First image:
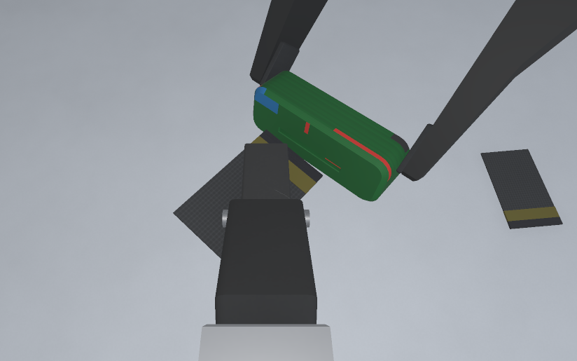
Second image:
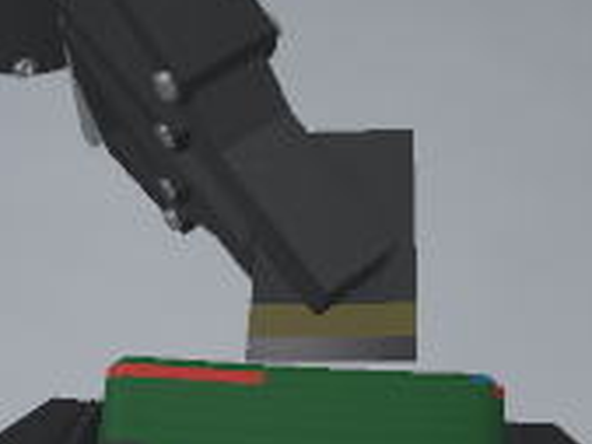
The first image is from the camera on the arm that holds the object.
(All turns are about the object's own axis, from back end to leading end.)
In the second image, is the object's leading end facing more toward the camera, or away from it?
Toward
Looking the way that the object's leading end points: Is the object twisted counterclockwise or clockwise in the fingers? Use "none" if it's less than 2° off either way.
Clockwise
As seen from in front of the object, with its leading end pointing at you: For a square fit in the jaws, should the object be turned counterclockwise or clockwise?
Clockwise
